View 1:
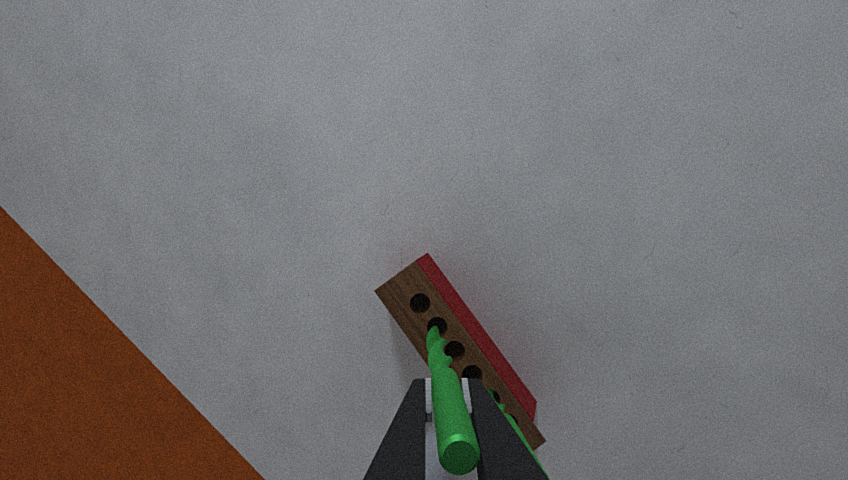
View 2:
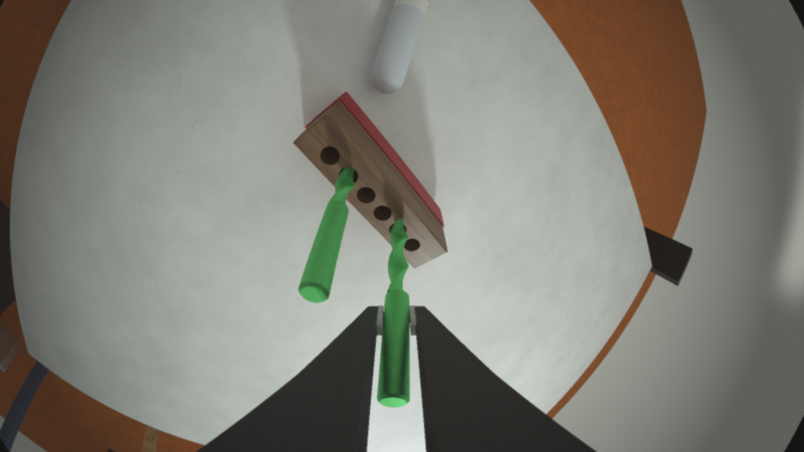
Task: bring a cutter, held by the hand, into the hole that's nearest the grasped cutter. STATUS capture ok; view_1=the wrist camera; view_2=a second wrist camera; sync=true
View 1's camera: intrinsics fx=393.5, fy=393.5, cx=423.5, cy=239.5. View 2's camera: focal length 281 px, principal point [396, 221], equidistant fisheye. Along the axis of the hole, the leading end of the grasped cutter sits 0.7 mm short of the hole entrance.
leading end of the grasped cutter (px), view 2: [399, 225]
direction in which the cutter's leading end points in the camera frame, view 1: [-0.03, -0.03, 1.00]
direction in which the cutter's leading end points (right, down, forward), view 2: [0.03, -0.50, 0.87]
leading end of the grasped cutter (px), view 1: [435, 335]
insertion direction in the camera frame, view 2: [0.00, -0.59, 0.81]
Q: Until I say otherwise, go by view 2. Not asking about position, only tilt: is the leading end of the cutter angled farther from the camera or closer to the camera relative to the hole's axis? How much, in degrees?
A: farther, 6°
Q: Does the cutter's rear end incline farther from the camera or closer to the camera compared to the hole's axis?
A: closer
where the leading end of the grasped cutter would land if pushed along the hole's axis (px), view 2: [399, 224]
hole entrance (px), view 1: [437, 327]
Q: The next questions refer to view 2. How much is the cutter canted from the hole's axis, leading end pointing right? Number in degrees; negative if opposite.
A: 1
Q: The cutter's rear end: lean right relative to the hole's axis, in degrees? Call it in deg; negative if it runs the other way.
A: -1
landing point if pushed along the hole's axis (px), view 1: [435, 335]
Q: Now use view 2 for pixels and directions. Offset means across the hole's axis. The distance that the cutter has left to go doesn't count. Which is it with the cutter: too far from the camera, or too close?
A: Too close to the camera, 3.9 mm.
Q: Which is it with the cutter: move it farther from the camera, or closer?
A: Move it farther from the camera, 3.9 mm.
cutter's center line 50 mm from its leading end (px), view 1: [442, 372]
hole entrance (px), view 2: [397, 229]
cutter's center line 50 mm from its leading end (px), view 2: [397, 284]
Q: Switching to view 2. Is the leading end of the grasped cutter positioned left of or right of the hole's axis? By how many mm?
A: right, 1.1 mm
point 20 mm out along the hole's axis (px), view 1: [438, 333]
